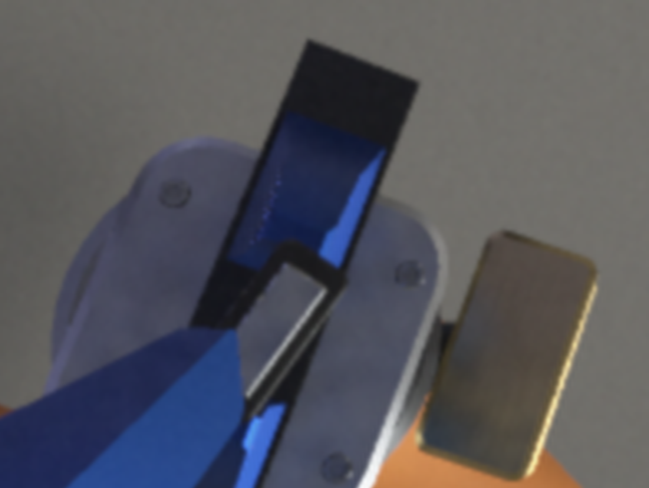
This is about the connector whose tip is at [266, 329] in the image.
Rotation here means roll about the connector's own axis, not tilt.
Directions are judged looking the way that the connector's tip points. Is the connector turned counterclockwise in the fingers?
yes
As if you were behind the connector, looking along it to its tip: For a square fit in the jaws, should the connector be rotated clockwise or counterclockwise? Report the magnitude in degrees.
15° clockwise
